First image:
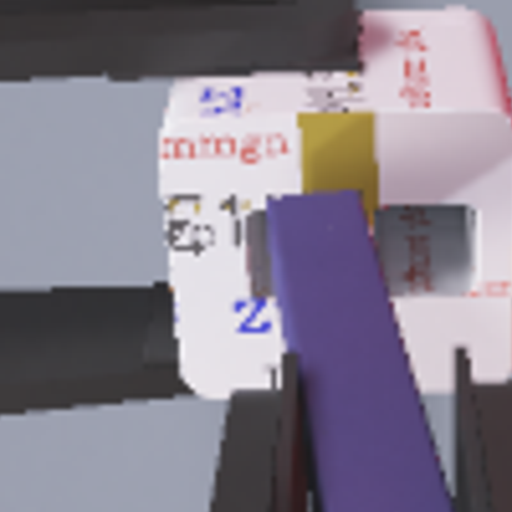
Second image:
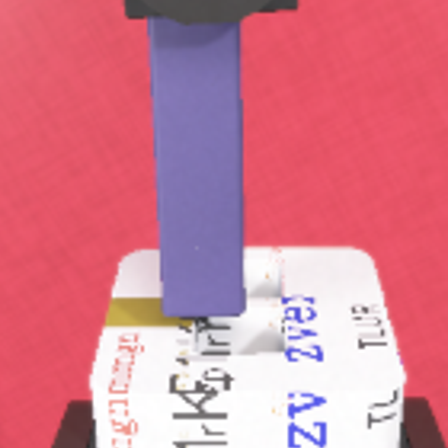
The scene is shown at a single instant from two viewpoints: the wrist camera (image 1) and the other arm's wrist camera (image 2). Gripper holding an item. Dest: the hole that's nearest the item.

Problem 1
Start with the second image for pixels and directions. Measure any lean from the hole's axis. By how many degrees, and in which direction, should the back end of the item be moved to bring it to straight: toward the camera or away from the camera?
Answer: 7°, toward the camera
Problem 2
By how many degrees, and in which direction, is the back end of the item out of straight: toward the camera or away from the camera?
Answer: 7°, away from the camera
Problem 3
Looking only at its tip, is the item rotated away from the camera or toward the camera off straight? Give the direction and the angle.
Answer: Toward the camera, 7°
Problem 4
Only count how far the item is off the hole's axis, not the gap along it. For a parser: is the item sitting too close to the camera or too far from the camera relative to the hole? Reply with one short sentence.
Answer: It is too far from the camera.
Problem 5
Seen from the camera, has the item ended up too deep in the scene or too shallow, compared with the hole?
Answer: Too deep
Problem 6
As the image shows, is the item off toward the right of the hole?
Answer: No
